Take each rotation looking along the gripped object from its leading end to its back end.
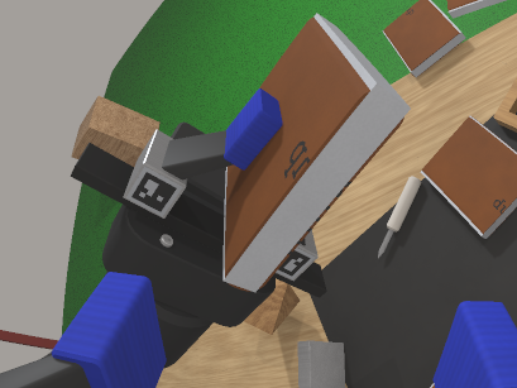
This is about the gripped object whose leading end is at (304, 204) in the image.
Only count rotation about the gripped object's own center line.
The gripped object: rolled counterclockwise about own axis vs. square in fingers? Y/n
yes
